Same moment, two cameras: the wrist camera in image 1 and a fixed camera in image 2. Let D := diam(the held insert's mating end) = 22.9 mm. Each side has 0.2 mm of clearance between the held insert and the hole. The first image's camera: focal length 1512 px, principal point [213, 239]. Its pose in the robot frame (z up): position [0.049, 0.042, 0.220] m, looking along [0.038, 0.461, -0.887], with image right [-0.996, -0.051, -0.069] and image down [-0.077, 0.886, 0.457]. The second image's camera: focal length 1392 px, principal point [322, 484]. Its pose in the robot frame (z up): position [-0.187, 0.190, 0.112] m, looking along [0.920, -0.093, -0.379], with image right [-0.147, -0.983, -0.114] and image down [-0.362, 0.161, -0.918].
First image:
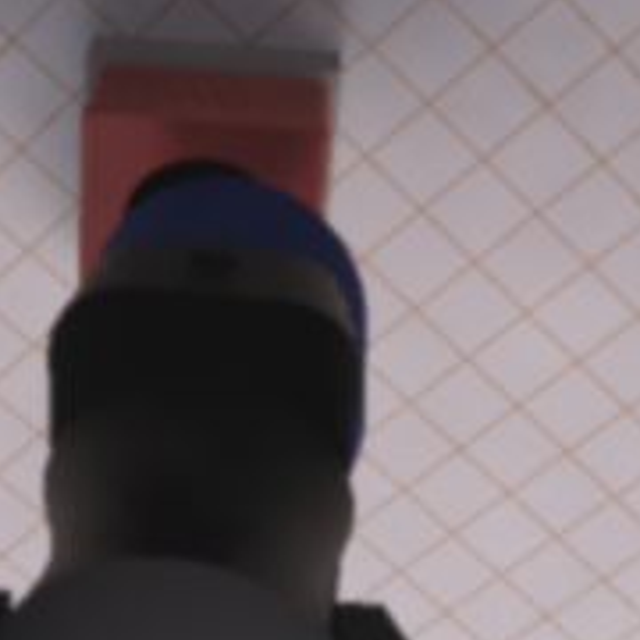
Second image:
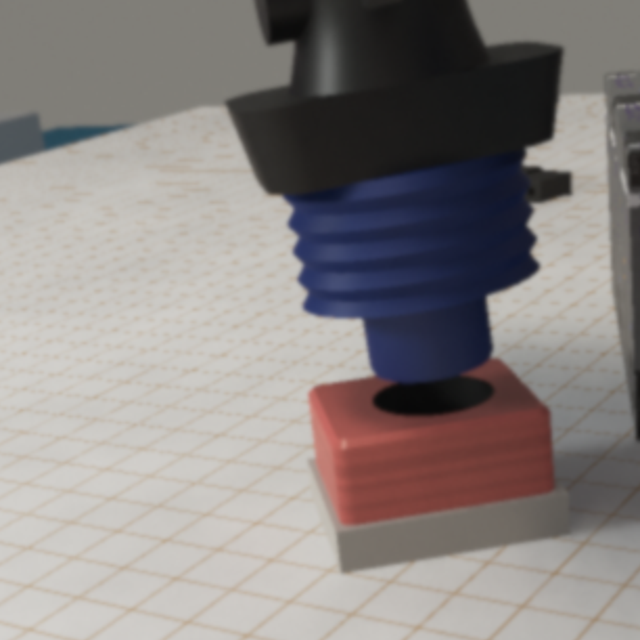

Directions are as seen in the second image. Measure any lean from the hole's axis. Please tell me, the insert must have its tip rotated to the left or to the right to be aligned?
To the left.
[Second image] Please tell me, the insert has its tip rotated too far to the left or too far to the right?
Too far to the right.
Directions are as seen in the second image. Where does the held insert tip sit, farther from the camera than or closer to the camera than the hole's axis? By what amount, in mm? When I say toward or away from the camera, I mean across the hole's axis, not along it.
6 mm closer
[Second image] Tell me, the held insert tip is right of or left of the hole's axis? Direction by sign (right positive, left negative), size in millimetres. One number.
0
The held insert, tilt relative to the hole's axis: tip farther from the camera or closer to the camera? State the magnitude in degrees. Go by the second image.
1° closer
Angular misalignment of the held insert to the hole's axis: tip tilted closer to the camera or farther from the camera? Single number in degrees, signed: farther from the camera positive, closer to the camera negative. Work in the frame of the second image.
-1
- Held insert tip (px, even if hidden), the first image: [235, 264]
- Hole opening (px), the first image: [201, 230]
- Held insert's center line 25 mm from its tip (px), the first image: [219, 367]
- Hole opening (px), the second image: [433, 394]
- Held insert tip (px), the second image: [432, 362]
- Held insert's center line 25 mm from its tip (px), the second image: [412, 228]
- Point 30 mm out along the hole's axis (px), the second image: [419, 238]
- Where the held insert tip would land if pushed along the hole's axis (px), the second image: [436, 404]
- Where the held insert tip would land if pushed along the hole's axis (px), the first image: [238, 237]
